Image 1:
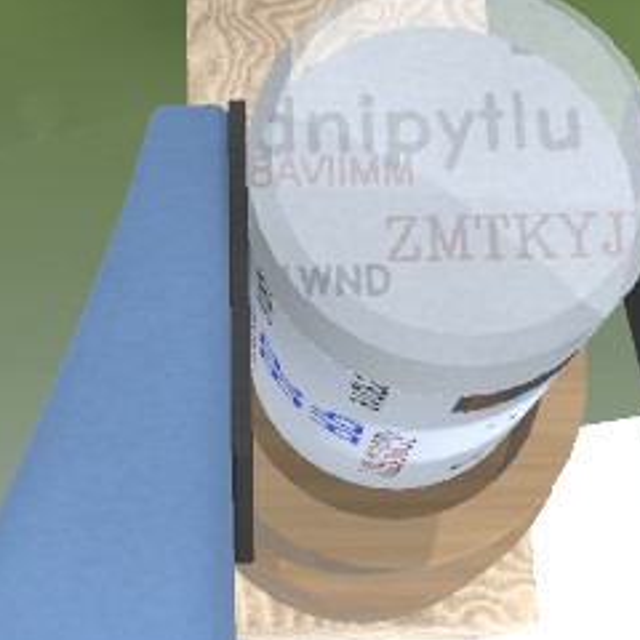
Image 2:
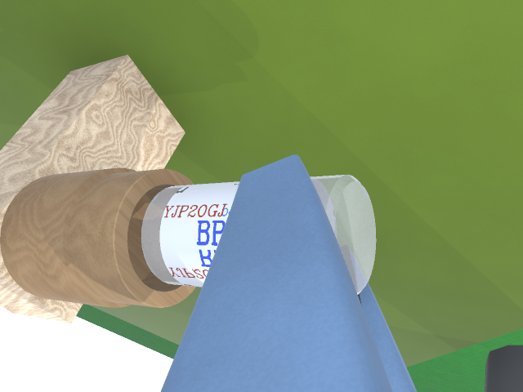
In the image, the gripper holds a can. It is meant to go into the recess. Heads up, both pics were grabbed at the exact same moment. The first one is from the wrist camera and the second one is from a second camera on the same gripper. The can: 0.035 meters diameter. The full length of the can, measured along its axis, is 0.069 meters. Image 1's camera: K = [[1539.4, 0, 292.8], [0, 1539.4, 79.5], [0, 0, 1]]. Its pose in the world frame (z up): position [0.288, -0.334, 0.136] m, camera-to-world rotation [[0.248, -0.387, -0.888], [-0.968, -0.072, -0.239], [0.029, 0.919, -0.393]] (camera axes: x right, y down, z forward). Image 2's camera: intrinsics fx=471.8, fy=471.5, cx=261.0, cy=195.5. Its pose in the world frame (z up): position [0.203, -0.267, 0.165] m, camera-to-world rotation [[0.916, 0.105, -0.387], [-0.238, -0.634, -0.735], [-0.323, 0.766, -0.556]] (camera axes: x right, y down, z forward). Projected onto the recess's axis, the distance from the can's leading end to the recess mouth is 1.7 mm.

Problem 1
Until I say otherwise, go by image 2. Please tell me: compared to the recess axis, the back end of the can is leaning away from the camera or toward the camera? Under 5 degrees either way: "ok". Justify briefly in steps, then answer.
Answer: Leading end at (174, 234)
50 mm back along its center line: (296, 235)
If it were straight, that would be at (296, 235)
The difference has a component of 0.1 px toward the camera
At about 1.59 px/mm, that's 0.1 / 1.59 = 0.1 mm
Its back end leans asin(0.1 / 50) = 0° that way
Answer: ok

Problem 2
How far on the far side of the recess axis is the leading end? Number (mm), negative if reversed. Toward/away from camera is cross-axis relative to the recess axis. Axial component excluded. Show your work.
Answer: Image 2: leading end at (174, 234), recess at (168, 237)
Image 1: leading end at (390, 346), recess at (388, 359)
Let g be the gap along the axis, d the offset away from image 2's camera, and s the offset downward in image 2
s ≈ -1.0 mm
In image 2 it looks 1.8 mm out along the axis: 0.72 g + 0.69 d = 1.8
In image 1 it looks 1.6 mm out along the axis: 0.24 g + 0.83 d - 0.51 s = 1.6
Solving: g = 1.7 mm, d = 0.8 mm
Answer: +0.8

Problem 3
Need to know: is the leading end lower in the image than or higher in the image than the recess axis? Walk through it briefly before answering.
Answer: Leading end at (174, 234), recess at (168, 237)
Gap along the axis ≈ 1.7 mm
Pushed straight in, it lands at (170, 234)
Its miss has a component of 2.9 px up in the image
Scale that way ≈ 2.79 px/mm
Offset = 2.9 / 2.79 = 1.0 mm
Answer: higher
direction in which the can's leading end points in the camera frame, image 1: [-0.03, 0.39, 0.92]
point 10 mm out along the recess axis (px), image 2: (190, 237)
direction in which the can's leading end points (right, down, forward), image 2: [-0.84, 0.04, 0.54]
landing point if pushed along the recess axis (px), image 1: (388, 349)

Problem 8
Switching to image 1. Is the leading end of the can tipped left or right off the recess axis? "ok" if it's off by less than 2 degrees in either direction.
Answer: ok

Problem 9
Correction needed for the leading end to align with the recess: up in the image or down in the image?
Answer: down

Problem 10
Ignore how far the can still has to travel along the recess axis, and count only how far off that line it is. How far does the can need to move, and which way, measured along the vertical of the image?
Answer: 1.3 mm toward the bottom
